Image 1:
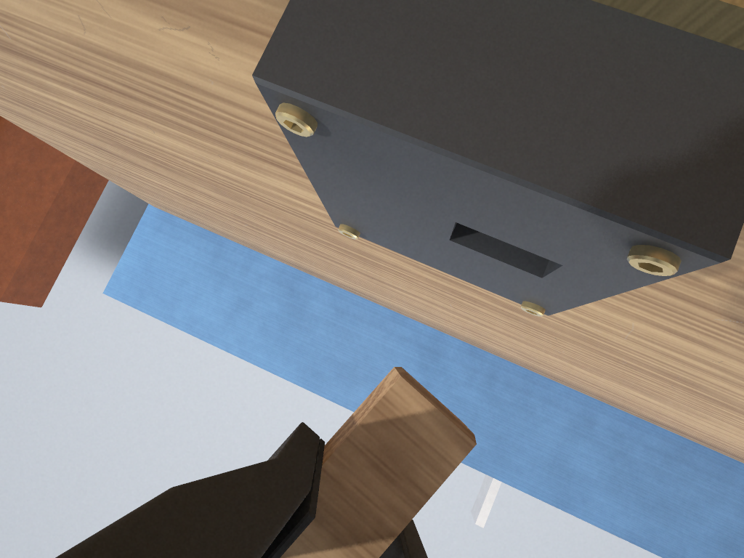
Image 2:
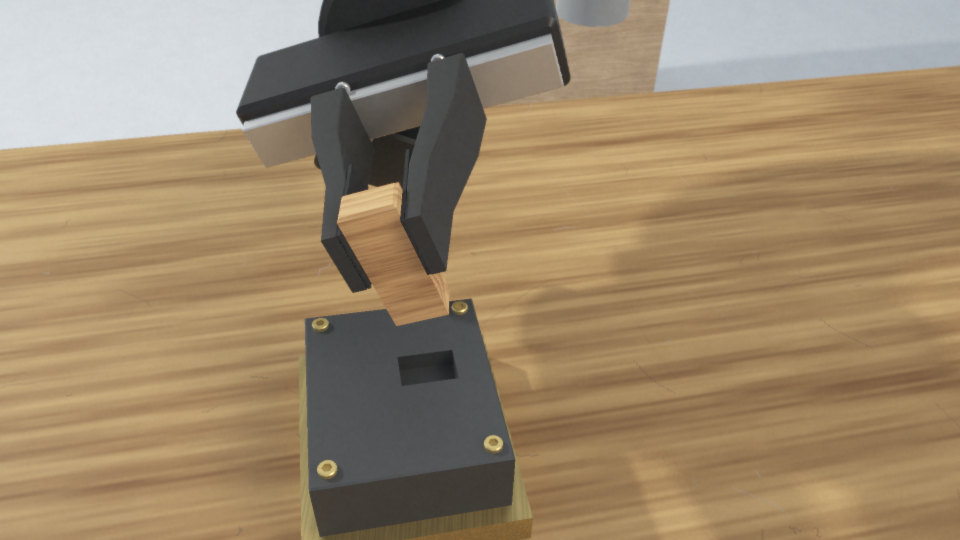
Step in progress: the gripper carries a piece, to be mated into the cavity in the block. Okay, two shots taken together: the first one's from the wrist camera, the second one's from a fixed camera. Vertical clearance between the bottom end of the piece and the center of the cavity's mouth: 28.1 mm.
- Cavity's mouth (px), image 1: [501, 251]
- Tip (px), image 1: [436, 399]
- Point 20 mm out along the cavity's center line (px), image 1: [457, 356]
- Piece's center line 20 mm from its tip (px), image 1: [358, 488]
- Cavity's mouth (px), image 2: [427, 367]
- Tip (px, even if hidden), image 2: [424, 308]
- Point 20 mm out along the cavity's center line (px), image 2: [425, 324]
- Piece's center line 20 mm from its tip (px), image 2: [400, 263]
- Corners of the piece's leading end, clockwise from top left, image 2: [402, 303], [447, 292], [447, 314], [400, 325]
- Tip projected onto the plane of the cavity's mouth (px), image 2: [427, 371]
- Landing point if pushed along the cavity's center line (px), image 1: [497, 252]

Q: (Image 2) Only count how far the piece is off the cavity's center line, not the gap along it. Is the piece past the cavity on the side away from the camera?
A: No

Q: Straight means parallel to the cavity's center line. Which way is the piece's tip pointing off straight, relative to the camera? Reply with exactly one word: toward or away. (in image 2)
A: away

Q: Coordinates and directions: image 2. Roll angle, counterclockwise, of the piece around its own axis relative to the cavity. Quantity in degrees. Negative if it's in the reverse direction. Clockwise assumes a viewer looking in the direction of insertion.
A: -10.2

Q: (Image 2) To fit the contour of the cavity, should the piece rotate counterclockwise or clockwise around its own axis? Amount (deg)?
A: 10.2° counterclockwise

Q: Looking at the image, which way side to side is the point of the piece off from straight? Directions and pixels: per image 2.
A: Right

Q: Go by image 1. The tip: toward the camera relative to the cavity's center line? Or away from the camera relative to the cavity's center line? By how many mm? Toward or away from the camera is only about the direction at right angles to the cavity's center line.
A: 2 mm away

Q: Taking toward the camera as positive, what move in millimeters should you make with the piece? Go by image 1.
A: 2 mm
